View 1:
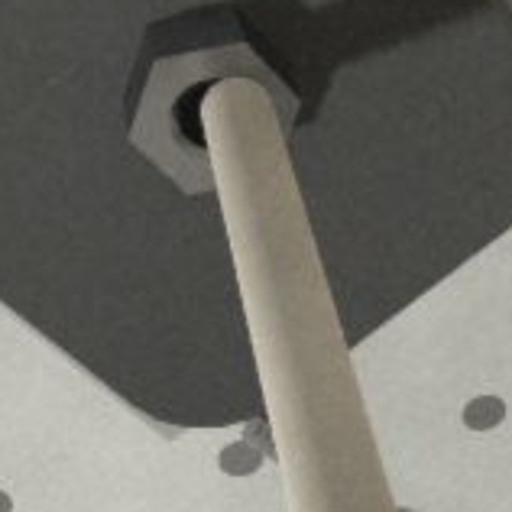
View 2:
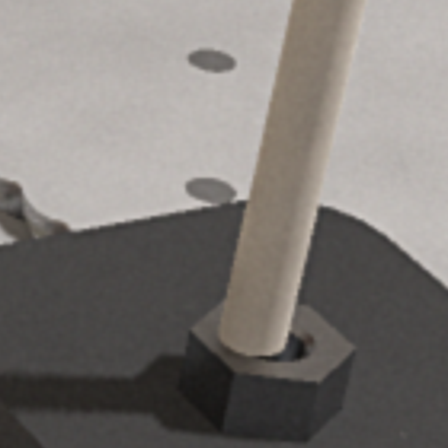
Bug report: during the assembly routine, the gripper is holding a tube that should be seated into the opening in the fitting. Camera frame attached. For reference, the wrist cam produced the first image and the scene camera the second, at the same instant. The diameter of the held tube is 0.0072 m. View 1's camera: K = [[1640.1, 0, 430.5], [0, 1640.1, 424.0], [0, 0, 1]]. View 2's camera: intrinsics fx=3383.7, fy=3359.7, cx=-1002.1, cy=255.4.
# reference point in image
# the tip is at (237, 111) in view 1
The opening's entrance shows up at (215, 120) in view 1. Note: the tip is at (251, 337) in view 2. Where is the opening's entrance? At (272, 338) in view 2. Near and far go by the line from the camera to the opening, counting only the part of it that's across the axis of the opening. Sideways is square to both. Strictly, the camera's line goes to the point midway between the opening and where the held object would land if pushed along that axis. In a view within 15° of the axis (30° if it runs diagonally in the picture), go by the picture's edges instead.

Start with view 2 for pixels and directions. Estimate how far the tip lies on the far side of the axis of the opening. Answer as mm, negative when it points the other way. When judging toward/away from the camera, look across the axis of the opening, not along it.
-1.1
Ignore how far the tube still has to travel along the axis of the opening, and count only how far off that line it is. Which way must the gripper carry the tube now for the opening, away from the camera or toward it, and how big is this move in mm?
Away from the camera, 1.1 mm.
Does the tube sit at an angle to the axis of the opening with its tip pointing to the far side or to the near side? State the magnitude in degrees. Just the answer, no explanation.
2° to the far side
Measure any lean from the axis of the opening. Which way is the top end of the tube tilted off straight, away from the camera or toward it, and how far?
Toward the camera, 2 degrees
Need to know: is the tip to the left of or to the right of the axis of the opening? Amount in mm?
2.2 mm left
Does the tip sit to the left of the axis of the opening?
yes
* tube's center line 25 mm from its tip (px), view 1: (269, 231)
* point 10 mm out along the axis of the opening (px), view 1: (226, 169)
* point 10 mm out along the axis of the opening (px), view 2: (289, 265)
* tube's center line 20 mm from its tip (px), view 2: (285, 191)
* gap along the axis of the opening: 0.3 mm
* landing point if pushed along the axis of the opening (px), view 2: (251, 339)
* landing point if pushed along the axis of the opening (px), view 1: (236, 109)
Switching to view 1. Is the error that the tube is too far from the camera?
No
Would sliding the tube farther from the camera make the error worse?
No
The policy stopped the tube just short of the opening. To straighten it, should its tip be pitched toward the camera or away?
Its tip should be pitched toward the camera.
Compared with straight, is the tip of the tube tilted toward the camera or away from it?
The tip is tilted 2° away from the camera.
